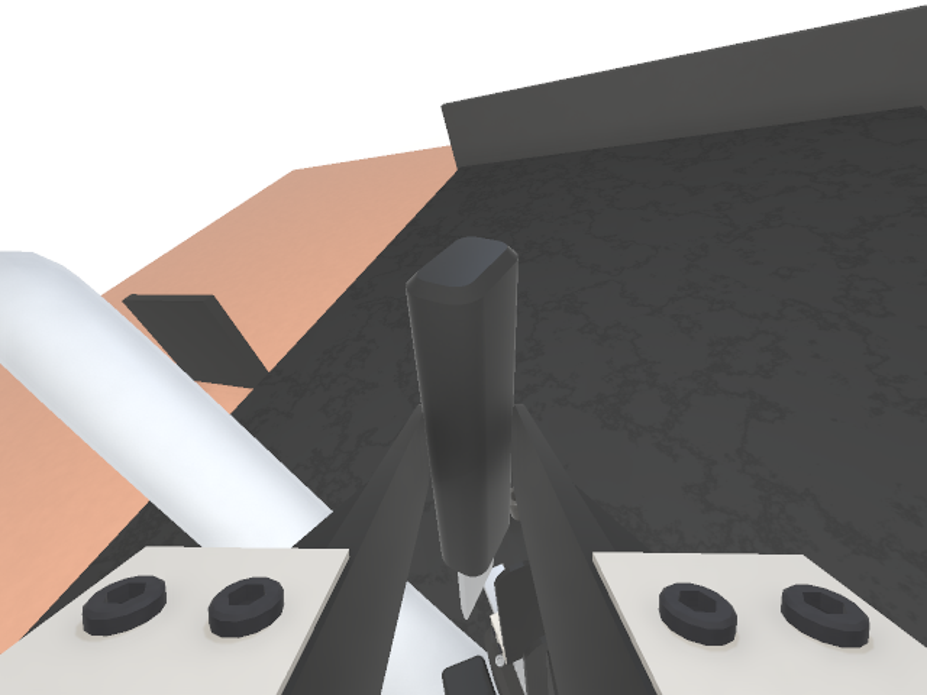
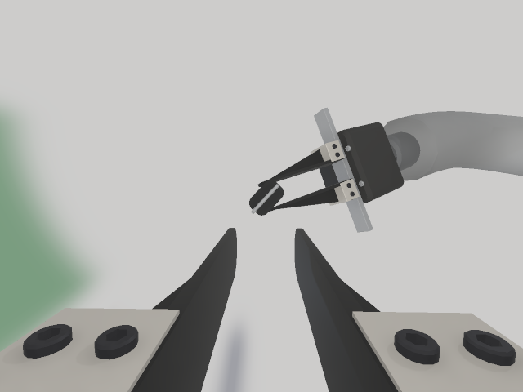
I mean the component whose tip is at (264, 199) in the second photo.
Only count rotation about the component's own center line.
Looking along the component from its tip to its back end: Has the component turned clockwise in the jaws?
No
